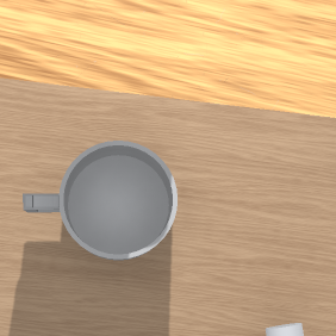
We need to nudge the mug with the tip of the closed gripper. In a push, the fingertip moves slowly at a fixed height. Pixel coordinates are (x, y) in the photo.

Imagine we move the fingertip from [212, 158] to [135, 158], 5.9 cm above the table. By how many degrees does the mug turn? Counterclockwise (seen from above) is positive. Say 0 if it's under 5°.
19
